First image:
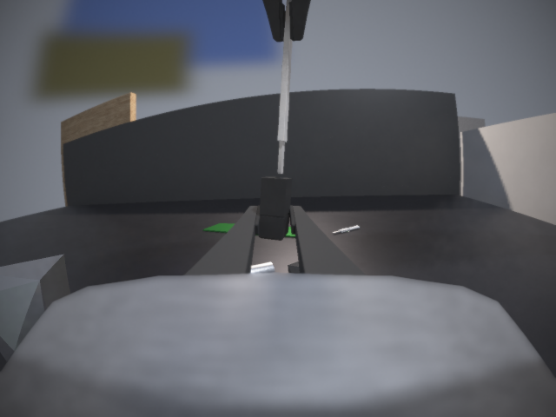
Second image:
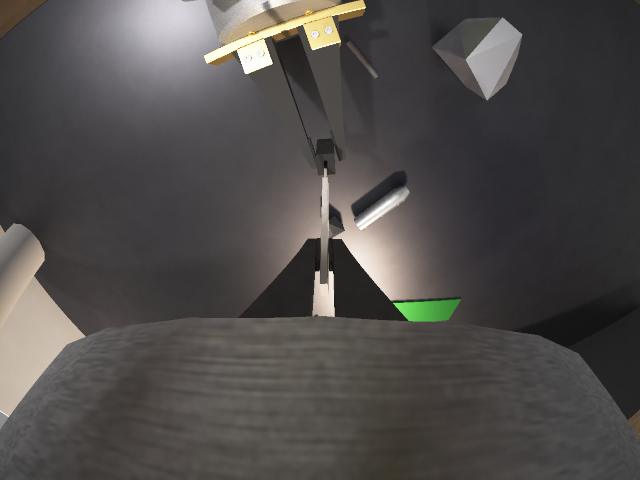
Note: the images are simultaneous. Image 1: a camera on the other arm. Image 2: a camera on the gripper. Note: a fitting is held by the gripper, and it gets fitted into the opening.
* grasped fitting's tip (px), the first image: [280, 173]
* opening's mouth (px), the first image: [277, 177]
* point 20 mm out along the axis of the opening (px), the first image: [280, 130]
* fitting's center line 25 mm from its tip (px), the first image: [283, 116]
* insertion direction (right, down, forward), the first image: [-0.06, 0.98, 0.16]
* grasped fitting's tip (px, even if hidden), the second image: [325, 171]
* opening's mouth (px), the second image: [325, 164]
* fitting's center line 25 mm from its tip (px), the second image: [325, 194]
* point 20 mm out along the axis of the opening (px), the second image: [325, 181]
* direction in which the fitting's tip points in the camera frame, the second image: [0.02, -0.64, 0.77]
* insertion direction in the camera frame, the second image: [0.02, -0.64, 0.77]
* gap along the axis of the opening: 2 mm
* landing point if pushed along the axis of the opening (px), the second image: [325, 170]
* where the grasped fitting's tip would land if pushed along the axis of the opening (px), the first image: [280, 177]
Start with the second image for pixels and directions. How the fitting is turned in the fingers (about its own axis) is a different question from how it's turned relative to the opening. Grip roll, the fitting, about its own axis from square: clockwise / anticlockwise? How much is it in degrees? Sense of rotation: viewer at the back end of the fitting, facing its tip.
Hard to tell from this view: probably between 4 deg clockwise and 29 deg anticlockwise. I'd look again from closer, or from another side.
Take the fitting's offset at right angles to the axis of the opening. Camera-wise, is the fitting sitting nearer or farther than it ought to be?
farther
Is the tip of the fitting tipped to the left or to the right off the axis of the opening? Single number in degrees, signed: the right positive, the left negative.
0
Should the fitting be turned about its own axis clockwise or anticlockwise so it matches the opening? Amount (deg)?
Hard to tell from this view: probably between 29 deg clockwise and 4 deg anticlockwise. I'd look again from closer, or from another side.
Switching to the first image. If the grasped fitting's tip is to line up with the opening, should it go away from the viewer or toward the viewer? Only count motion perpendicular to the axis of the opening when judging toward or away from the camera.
toward
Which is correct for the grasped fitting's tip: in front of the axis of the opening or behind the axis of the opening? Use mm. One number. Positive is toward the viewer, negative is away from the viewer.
-3
